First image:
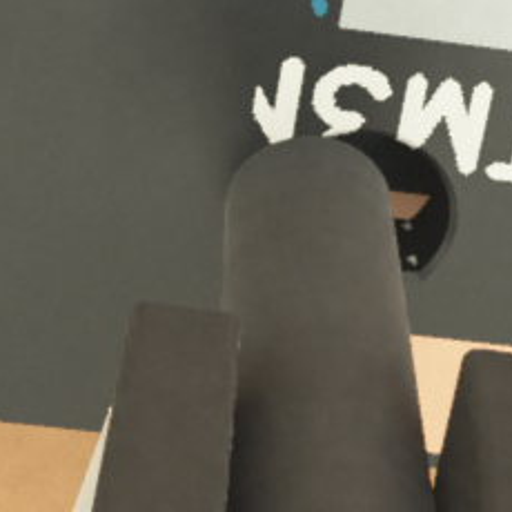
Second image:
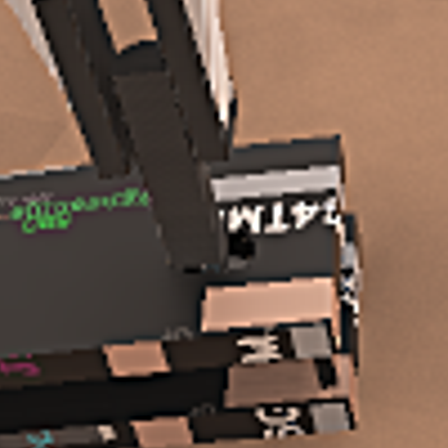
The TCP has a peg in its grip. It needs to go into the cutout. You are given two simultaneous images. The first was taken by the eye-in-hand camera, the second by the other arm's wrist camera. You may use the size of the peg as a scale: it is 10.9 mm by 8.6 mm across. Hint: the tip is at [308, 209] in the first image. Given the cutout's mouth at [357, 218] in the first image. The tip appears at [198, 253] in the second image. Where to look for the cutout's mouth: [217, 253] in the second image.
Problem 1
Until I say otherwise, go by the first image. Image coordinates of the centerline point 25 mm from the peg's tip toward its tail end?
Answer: [321, 457]

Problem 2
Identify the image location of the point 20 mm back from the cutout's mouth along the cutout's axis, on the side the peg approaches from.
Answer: [377, 408]

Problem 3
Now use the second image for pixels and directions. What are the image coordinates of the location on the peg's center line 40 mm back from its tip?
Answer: [145, 73]

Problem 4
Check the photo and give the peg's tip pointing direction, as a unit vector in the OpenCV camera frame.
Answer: [0.06, 0.59, 0.81]

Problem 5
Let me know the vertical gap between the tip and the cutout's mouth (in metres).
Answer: 0.000 m

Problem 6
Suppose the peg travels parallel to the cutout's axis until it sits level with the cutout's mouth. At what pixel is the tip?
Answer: [198, 254]

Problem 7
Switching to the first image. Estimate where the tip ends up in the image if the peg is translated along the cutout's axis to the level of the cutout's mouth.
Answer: [307, 208]

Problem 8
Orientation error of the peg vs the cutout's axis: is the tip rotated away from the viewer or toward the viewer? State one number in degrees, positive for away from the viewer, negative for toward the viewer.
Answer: 0

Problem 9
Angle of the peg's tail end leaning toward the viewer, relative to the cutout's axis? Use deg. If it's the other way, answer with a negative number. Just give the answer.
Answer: 0

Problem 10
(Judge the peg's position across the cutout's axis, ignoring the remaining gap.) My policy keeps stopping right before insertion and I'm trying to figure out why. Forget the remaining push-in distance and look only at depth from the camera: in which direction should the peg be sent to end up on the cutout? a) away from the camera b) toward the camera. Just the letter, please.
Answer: a

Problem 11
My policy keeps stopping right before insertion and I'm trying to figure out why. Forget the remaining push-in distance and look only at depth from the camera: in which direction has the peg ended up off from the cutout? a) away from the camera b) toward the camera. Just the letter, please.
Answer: b
